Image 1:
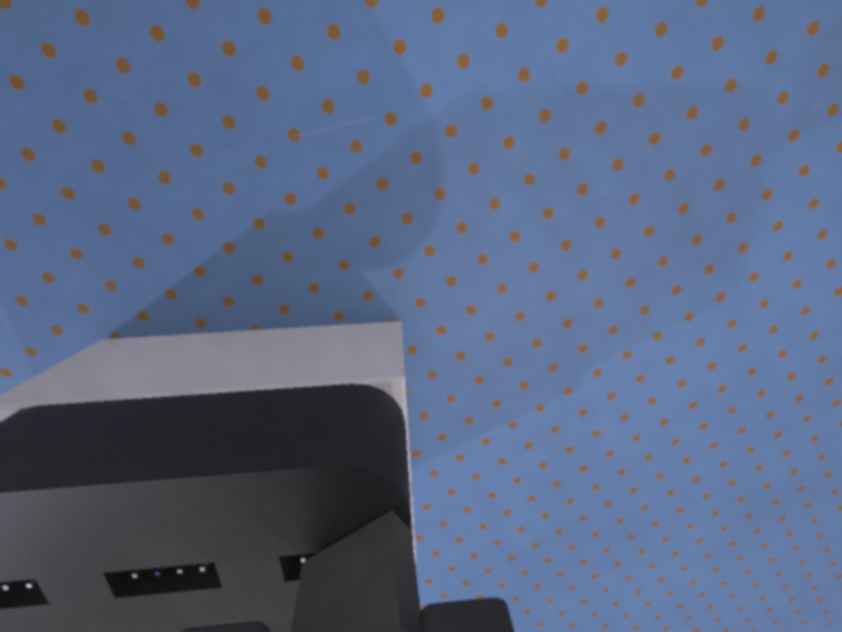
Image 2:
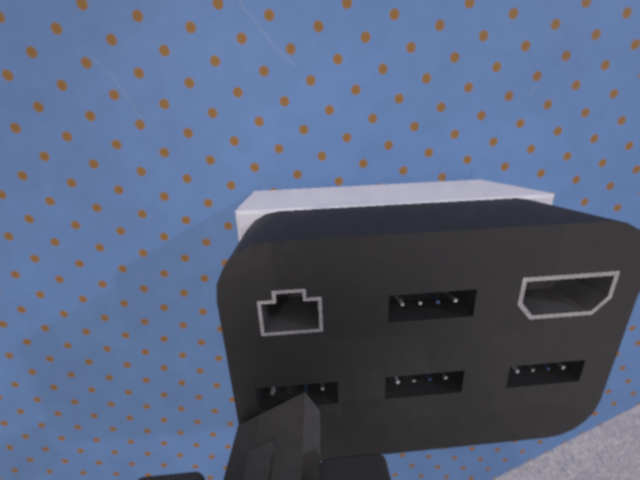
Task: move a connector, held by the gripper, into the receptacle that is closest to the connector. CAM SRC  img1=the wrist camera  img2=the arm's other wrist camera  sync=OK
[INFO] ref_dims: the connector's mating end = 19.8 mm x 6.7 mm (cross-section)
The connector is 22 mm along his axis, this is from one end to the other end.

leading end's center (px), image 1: x=357, y=545
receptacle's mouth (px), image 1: x=334, y=564
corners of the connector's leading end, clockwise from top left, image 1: x=302, y=561, x=392, y=508, x=411, y=530, x=324, y=580
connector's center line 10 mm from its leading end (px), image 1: x=355, y=601
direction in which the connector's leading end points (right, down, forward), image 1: [-0.13, -0.33, 0.94]
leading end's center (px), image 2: x=278, y=416
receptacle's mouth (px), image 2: x=297, y=396
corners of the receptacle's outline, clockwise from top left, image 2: x=254, y=388, x=338, y=381, x=338, y=403, x=258, y=410
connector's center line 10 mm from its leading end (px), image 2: x=272, y=459
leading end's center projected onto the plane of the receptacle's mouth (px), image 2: x=278, y=414
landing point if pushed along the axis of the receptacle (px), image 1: x=357, y=542

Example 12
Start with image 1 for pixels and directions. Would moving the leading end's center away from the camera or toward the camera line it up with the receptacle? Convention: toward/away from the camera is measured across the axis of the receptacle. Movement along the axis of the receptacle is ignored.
away

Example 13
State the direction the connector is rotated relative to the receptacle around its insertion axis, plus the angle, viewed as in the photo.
counterclockwise, 29°

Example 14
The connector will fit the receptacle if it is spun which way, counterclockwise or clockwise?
clockwise

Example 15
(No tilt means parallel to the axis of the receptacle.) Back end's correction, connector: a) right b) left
b

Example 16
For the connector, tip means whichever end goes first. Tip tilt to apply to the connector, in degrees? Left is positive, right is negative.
-3°
